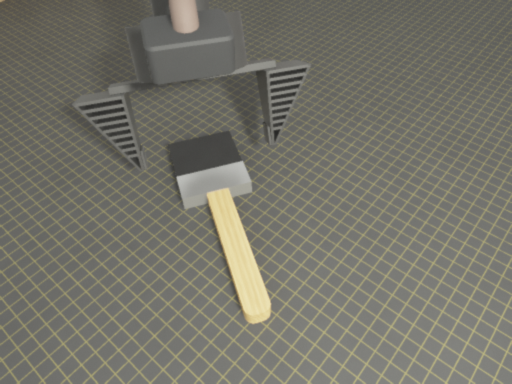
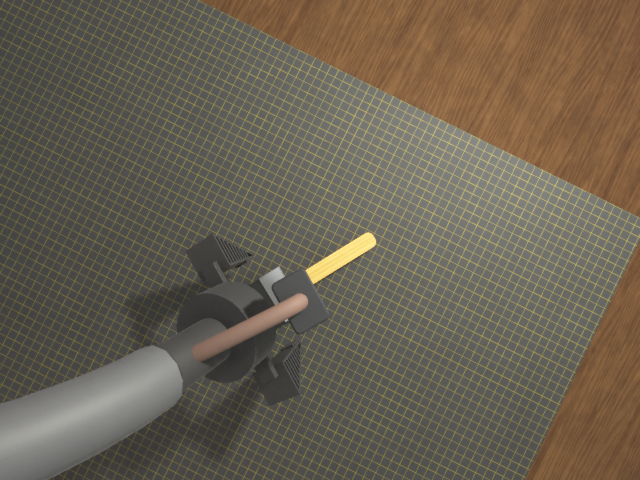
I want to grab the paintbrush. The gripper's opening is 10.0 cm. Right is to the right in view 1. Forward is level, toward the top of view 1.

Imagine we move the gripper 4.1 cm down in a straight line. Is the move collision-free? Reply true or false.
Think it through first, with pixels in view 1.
Path of the gripper's tip: (208, 154) to (213, 188)
Height above the table: 3.1 cm to -1.0 cm
After 2.8 cm, a finger hits the table at (267, 162).
Answer: false
